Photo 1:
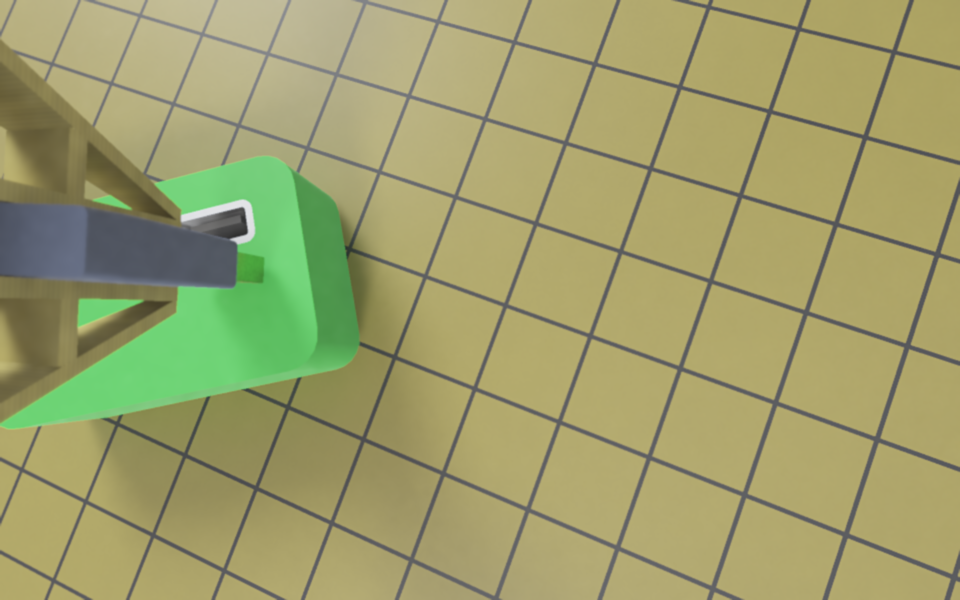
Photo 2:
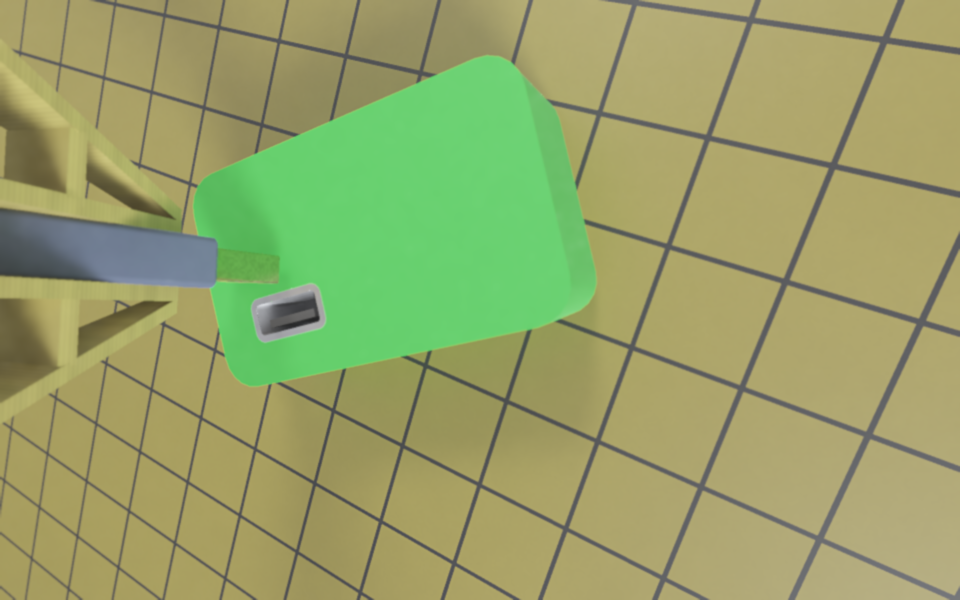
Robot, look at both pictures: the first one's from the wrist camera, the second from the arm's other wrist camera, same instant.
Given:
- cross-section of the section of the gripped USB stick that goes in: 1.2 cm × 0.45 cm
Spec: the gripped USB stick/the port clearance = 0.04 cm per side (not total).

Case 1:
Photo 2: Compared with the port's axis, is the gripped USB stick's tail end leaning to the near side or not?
No
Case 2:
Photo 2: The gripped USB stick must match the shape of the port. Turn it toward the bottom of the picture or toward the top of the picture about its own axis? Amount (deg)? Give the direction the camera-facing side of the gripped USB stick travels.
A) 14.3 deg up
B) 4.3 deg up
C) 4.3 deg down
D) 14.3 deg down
A
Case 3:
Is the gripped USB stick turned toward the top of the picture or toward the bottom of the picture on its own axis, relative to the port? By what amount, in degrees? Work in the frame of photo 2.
Down, 14.3 deg
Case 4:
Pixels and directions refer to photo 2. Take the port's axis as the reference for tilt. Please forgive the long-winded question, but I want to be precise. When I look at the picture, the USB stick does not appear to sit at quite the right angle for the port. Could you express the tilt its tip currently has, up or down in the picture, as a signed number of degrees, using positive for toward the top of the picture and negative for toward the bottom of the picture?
-5.9°
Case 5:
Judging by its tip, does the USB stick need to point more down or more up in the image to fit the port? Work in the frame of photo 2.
up
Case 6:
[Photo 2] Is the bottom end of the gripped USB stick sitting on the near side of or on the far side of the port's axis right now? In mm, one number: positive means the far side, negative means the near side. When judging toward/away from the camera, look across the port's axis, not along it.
4.4
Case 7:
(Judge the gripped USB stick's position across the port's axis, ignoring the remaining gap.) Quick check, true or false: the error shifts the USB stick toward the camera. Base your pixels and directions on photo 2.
False
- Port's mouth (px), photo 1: (213, 228)
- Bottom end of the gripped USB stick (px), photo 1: (229, 268)
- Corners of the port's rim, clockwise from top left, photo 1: (178, 222), (245, 205), (249, 234), (182, 251)
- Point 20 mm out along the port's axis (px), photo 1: (121, 193)
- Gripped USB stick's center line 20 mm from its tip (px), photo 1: (152, 258)
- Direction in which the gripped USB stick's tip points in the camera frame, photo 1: [0.04, 0.01, 1.00]
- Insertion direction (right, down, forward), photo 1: [0.14, 0.11, 0.98]
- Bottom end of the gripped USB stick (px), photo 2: (254, 269)
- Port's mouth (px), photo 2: (287, 313)
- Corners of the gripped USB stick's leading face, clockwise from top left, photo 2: (231, 256), (281, 255), (279, 283), (230, 282)
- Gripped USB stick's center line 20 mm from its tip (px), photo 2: (128, 257)
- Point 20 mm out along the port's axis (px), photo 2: (180, 327)
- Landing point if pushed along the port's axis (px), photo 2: (262, 269)
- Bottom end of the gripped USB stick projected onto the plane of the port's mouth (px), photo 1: (235, 270)
